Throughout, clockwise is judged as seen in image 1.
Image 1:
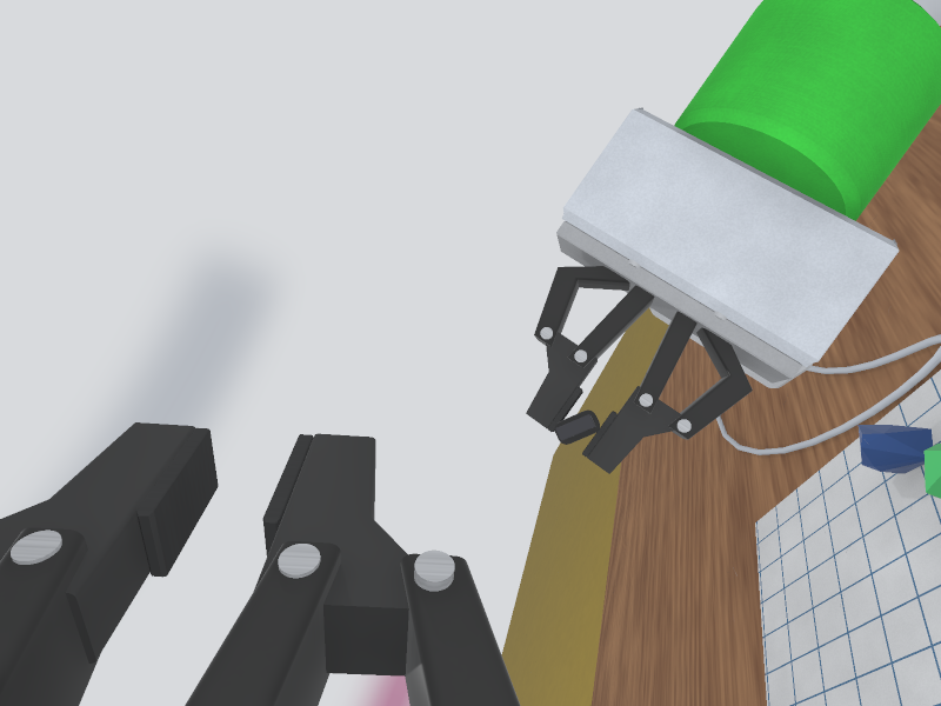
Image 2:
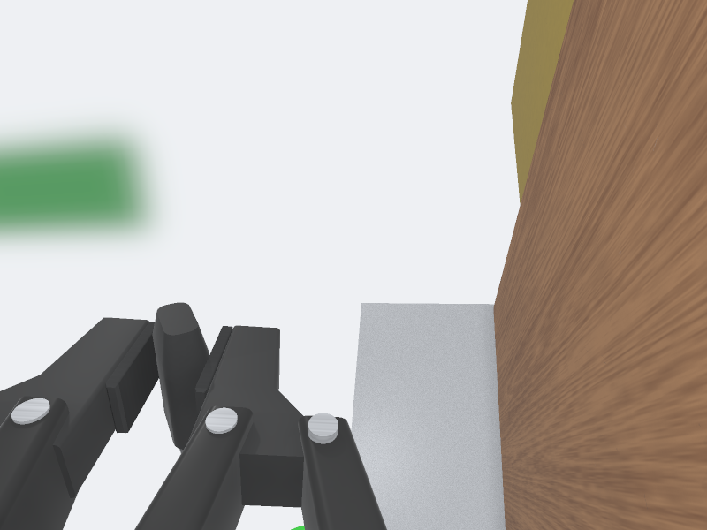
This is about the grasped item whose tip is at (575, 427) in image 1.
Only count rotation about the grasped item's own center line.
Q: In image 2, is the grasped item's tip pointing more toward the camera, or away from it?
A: Away
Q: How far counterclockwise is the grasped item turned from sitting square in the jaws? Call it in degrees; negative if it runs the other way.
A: -31
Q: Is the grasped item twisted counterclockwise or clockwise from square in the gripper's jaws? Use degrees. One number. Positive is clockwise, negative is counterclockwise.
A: 31
